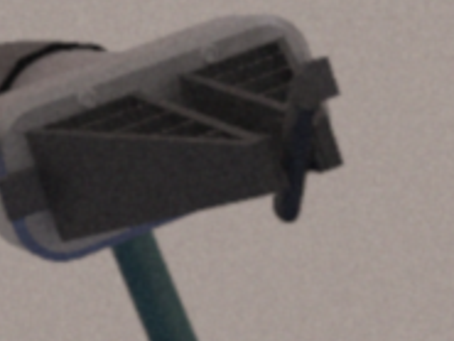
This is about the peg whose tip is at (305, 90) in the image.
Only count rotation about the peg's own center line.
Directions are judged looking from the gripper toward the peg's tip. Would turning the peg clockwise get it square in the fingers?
Yes
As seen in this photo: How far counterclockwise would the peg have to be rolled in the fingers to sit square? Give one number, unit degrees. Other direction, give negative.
21
